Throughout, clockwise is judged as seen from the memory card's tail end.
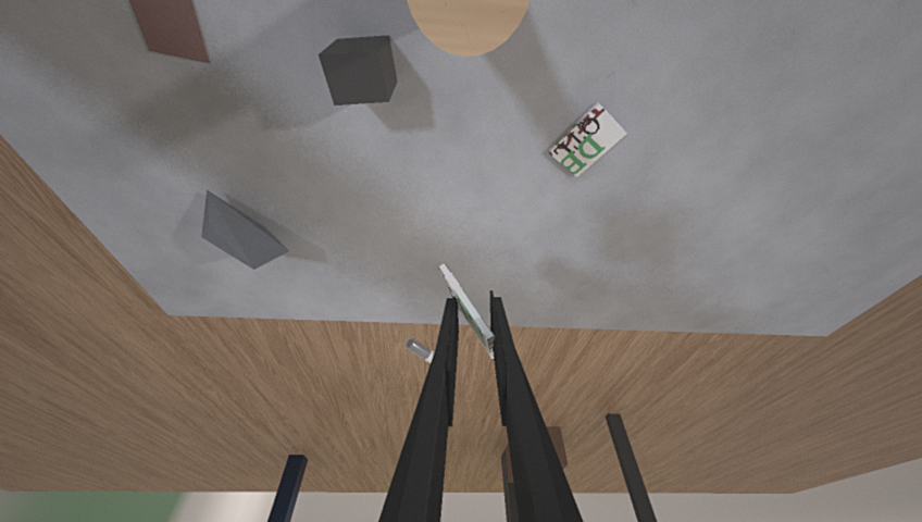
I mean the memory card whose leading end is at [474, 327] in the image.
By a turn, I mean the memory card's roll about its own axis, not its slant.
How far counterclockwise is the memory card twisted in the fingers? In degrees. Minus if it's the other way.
31.7
